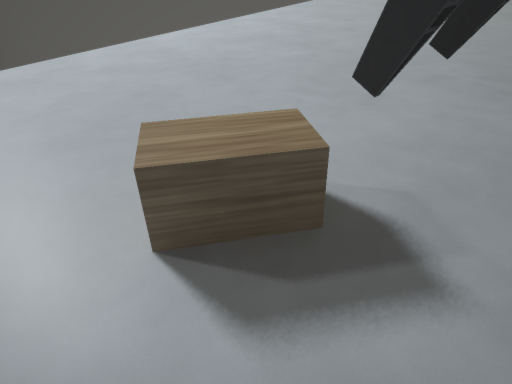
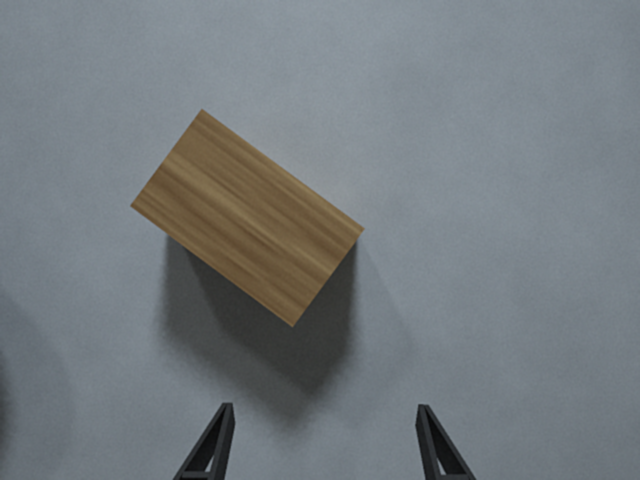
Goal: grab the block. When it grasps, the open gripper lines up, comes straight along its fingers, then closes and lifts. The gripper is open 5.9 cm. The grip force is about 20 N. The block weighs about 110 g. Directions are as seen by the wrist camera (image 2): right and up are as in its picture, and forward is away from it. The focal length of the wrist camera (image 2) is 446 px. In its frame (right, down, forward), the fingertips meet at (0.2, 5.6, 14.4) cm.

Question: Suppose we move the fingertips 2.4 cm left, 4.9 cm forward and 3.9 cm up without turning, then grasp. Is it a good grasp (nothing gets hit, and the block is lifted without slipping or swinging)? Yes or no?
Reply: No

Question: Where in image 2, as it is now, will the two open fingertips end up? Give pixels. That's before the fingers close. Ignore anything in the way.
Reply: (200, 279) and (337, 279)

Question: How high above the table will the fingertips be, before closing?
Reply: 3.1 cm

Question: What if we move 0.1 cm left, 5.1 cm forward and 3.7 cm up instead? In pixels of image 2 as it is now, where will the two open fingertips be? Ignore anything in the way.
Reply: (254, 283) and (388, 284)

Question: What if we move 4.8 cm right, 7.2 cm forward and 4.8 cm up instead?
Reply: (361, 256) and (483, 257)
